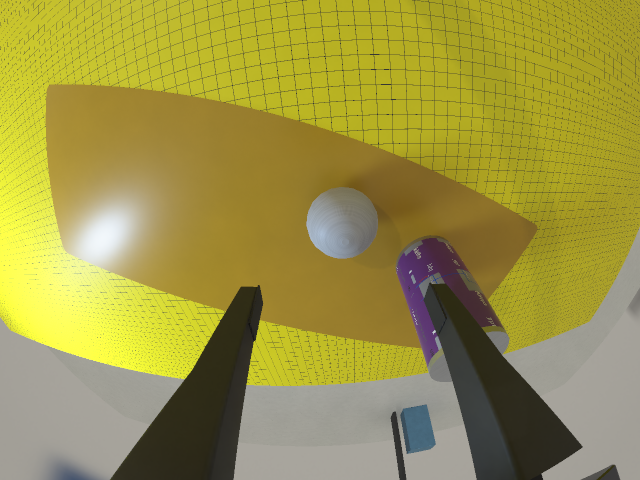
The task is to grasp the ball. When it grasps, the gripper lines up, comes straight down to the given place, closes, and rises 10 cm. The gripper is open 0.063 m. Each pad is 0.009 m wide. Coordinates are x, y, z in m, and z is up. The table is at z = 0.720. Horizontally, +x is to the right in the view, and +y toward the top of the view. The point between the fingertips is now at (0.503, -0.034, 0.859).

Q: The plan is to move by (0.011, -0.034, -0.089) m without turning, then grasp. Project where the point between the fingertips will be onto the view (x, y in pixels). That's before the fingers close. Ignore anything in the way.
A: (348, 241)

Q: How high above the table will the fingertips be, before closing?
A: 0.050 m

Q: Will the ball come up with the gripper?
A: No

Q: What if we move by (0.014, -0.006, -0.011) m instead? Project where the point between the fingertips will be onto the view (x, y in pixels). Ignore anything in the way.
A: (377, 285)

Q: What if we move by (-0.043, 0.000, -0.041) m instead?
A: (254, 236)

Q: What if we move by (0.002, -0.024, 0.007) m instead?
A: (349, 347)

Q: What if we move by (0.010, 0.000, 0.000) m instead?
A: (373, 294)
